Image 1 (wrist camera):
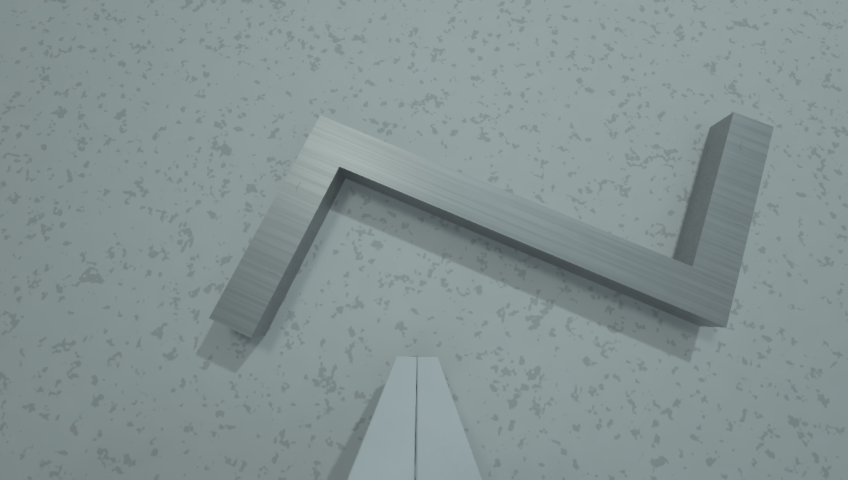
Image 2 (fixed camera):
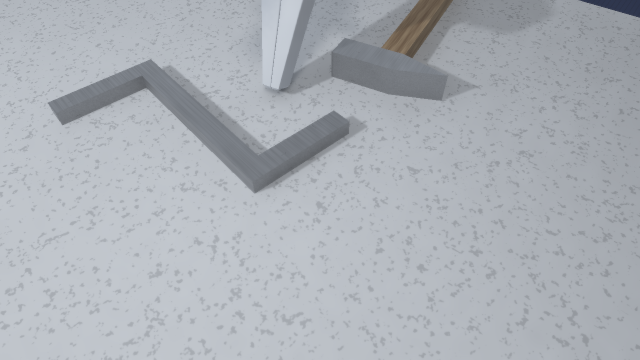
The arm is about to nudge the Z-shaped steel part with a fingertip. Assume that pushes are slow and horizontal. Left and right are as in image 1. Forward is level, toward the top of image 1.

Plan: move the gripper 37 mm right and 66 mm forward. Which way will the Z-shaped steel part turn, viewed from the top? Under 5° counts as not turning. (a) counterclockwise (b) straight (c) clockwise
b
